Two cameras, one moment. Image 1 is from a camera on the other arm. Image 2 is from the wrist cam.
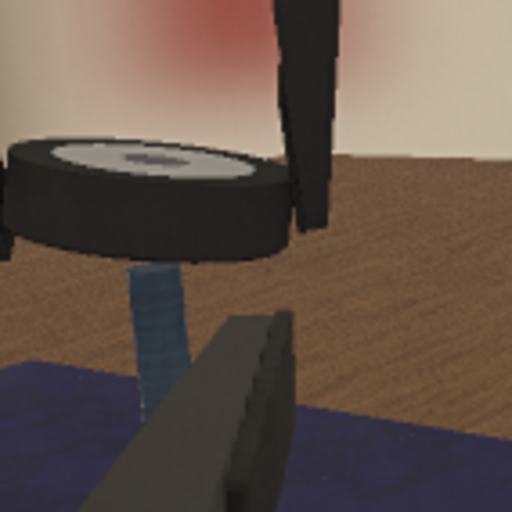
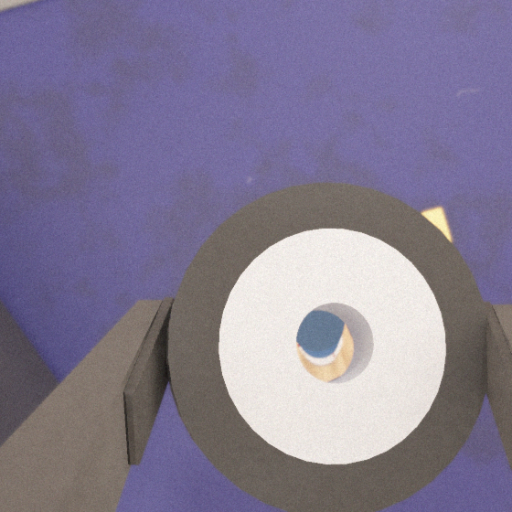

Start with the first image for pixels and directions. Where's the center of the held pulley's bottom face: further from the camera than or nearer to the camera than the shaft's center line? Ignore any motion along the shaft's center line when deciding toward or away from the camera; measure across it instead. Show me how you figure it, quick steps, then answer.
Bottom at [147, 233], shaft at [153, 267]
Gap along the axis ≈ 6.7 mm
Pushed straight on, it lands at [151, 271]
Its miss has a component of 4.6 px nearer to the camera
Scale that way ≈ 1.11 px/mm
Offset = 4.6 / 1.11 = 4.1 mm
Answer: nearer
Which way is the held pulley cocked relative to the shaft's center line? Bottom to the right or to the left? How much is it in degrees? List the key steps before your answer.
Bottom at [147, 233]
10 mm back along its center line: [153, 176]
If it were straight, that would be at [141, 176]
The difference has a component of 12.0 px to the right
At about 5.96 px/mm, that's 12.0 / 5.96 = 2.0 mm
Its top leans asin(2.0 / 10) = 12° that way, so its bottom points to the left
Answer: left, 12°
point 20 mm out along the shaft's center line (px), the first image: [141, 154]
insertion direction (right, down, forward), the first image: [0.09, 0.99, 0.11]
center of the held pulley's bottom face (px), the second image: [318, 346]
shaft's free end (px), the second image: [317, 323]
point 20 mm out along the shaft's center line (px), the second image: [315, 315]
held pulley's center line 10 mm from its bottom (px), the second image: [331, 343]
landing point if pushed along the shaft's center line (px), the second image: [318, 348]
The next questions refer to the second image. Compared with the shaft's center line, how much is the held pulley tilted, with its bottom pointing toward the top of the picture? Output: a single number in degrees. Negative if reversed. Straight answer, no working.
-1
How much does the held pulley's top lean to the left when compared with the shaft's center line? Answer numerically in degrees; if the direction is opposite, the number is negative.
-12
